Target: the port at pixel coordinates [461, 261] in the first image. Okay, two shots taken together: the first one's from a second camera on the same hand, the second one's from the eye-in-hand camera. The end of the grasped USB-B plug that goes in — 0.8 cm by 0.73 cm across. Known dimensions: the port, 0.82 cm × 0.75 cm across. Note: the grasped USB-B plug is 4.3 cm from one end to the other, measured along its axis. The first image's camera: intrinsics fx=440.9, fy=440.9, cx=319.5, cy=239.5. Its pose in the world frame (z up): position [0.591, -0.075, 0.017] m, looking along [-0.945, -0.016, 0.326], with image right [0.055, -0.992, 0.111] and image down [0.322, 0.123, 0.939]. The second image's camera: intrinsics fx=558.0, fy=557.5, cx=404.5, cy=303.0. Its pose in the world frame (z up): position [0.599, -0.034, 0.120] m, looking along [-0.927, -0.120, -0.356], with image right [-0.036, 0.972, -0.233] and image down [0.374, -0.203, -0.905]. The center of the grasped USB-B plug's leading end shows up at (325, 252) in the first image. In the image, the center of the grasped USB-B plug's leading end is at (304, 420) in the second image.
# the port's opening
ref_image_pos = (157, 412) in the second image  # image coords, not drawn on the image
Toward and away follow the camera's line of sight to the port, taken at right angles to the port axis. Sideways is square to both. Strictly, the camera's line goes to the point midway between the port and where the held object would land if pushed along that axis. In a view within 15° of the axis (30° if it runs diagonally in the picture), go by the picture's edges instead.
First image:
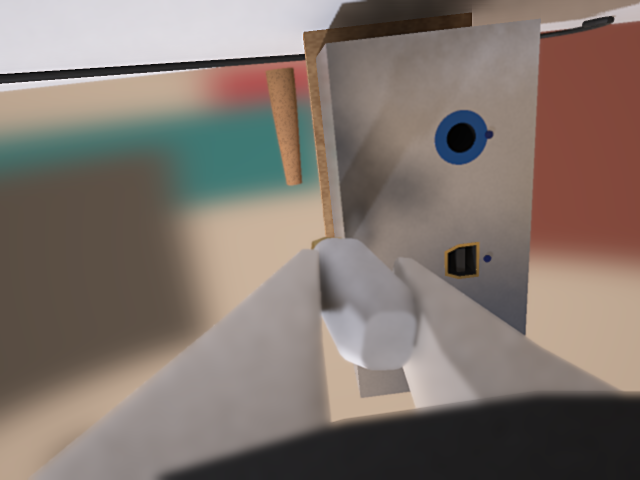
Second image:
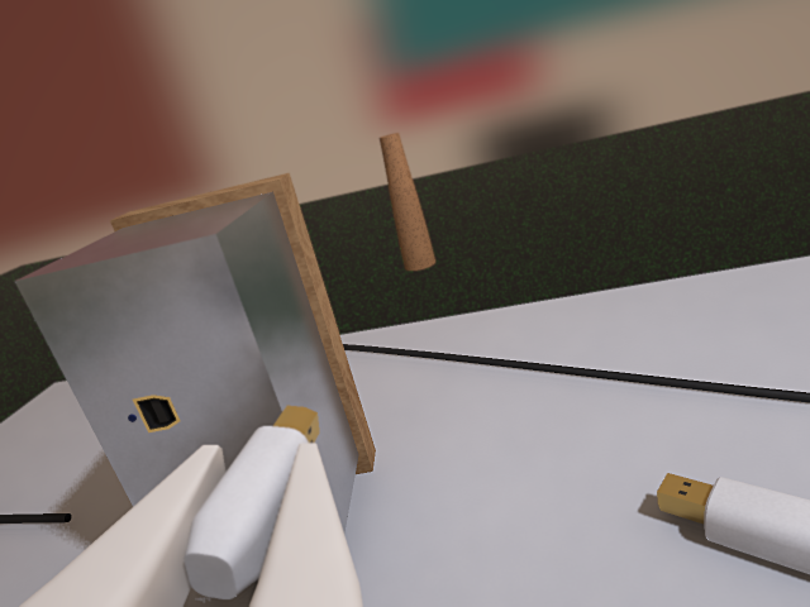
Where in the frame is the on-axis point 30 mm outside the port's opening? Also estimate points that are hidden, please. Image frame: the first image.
(517, 318)

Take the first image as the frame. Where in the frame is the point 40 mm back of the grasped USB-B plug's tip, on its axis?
(382, 331)

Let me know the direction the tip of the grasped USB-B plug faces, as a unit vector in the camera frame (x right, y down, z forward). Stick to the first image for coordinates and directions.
[-0.22, -0.29, 0.93]

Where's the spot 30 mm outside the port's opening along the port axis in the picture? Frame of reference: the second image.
(86, 501)

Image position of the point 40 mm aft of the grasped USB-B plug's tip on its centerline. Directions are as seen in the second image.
(219, 561)

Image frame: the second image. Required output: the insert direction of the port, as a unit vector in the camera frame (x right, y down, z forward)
[0.04, -0.37, 0.93]

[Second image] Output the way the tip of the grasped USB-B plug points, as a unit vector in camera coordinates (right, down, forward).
[0.19, -0.41, 0.89]

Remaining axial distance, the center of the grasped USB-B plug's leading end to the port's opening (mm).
2.4 mm

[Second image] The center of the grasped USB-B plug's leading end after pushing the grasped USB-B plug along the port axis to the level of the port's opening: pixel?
(306, 414)

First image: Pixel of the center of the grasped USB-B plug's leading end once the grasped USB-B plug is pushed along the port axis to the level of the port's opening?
(324, 249)

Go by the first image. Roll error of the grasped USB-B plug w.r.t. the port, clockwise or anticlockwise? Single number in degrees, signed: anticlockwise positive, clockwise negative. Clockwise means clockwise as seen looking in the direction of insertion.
-12

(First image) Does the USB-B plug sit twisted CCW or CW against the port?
It sits twisted 12° CW.

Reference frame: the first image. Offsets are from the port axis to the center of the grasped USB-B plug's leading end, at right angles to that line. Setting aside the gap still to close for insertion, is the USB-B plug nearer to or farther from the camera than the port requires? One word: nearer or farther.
nearer

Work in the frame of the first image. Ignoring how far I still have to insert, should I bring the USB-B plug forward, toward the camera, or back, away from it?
I should bring it back.

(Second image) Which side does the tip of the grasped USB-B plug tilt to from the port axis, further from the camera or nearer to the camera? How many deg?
nearer, 7 degrees

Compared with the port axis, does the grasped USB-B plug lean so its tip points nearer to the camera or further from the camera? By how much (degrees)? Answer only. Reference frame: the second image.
nearer, 7 degrees
